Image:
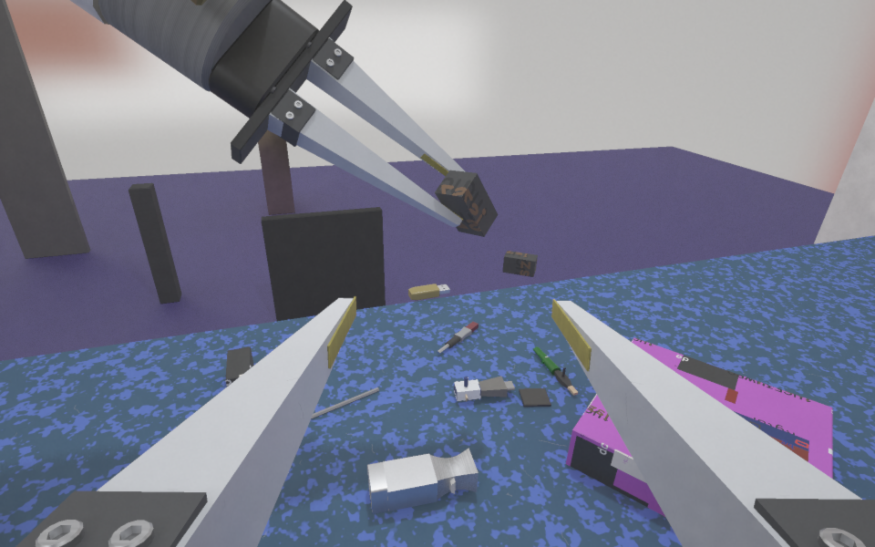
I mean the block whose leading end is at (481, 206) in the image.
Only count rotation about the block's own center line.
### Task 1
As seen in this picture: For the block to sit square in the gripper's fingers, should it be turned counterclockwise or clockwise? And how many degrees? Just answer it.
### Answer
4° counterclockwise
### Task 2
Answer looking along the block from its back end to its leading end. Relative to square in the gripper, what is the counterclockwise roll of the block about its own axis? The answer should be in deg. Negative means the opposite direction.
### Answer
+4
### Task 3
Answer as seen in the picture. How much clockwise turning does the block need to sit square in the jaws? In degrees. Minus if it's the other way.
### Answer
-4
